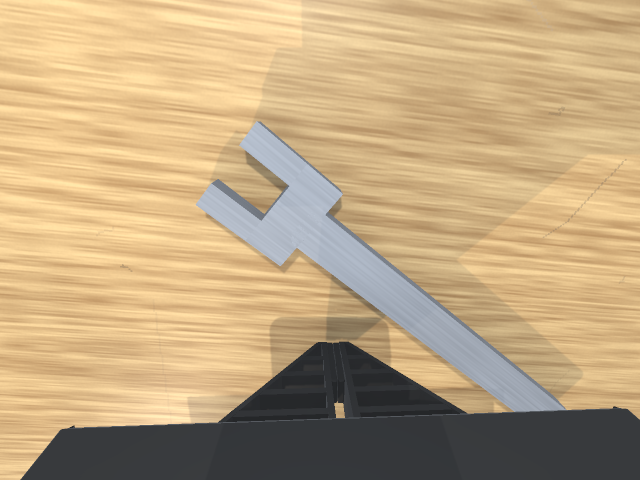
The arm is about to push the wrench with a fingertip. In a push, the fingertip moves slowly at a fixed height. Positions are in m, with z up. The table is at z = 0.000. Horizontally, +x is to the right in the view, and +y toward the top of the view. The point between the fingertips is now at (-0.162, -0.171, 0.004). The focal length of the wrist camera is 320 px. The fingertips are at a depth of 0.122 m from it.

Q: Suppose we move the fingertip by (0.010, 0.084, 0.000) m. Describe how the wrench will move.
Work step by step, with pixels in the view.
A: The push goes from (332, 352) to (371, 116).
In the view, it goes mostly up.
The center of mass is at (404, 301).
The push's line passes left of the center of mass.
Pushing up, left of the center of mass, turns it clockwise.
Answer: It slides, and turns clockwise by about 30° (seen from above).

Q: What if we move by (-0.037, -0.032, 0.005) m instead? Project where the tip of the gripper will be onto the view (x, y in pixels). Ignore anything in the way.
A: (240, 430)
